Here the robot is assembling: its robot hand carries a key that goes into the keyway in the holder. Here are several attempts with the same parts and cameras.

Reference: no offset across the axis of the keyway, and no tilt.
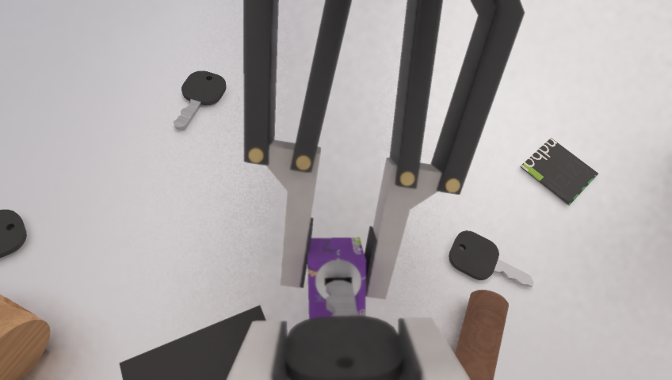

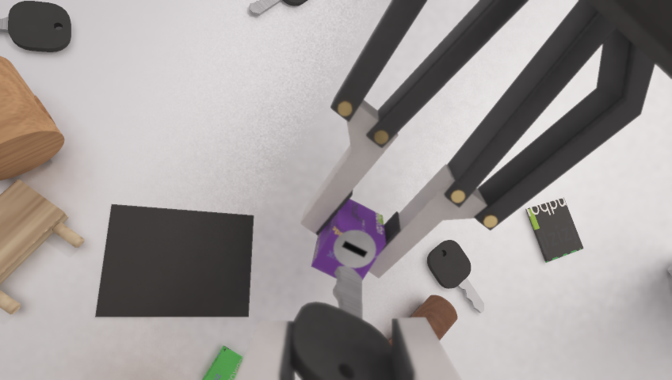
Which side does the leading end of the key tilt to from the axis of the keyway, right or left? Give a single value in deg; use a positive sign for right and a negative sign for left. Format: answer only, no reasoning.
0
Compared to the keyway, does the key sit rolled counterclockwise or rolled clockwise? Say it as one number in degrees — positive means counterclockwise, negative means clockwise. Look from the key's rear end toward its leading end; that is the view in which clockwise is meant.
0
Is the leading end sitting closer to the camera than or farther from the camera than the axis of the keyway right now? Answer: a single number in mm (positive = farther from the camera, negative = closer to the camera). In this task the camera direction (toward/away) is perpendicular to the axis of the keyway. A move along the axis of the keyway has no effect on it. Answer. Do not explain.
-0.7
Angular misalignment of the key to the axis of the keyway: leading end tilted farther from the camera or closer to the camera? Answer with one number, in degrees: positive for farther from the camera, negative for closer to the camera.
+1
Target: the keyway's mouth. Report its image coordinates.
(354, 249)
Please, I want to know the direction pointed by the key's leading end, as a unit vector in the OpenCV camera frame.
[0.05, -0.33, 0.94]

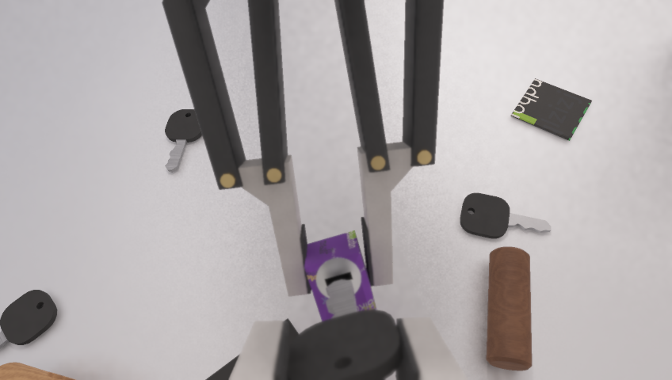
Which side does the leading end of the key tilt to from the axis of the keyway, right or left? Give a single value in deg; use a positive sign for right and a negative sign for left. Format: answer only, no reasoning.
0
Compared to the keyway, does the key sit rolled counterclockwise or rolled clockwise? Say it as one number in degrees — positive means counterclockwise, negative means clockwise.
0
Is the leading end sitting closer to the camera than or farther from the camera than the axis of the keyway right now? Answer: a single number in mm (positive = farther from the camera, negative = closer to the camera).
+0.1
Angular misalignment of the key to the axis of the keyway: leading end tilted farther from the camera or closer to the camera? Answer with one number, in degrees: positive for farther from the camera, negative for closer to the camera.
0
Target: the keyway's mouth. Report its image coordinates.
(338, 279)
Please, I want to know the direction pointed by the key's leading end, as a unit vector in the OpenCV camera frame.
[-0.02, -0.20, 0.98]

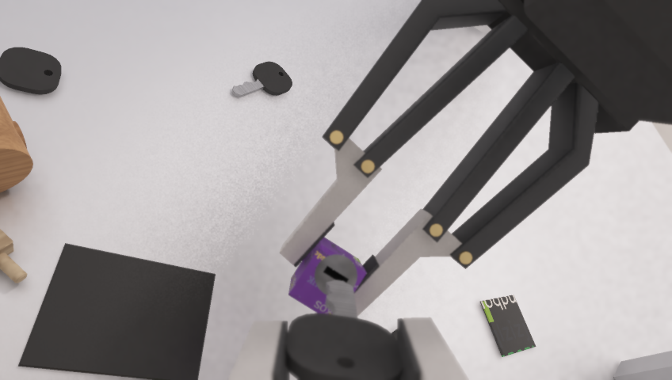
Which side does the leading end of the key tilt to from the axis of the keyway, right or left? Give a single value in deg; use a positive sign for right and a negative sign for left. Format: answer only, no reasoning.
+2
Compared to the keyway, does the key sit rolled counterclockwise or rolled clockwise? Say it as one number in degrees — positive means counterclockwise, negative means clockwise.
+24
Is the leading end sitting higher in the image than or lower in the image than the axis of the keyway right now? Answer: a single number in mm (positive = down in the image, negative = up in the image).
0.0
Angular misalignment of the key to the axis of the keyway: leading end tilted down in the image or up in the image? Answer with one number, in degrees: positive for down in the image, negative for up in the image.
-9
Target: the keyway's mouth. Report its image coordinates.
(335, 275)
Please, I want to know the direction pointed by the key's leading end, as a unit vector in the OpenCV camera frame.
[-0.02, -0.20, 0.98]
